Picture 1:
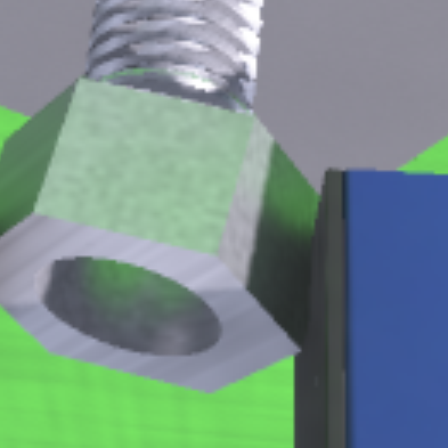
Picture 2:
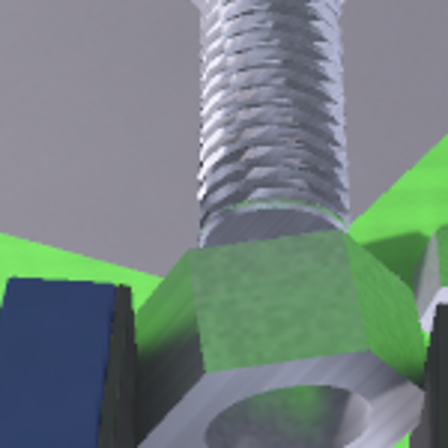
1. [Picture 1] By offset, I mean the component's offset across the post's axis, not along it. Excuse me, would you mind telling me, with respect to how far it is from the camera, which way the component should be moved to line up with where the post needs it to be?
Farther from the camera
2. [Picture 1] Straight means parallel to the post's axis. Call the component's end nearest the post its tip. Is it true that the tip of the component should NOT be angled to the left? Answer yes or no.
no
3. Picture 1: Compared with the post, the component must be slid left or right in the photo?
Left
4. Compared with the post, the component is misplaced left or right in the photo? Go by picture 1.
Right
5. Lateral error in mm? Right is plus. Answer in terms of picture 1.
0.7 mm
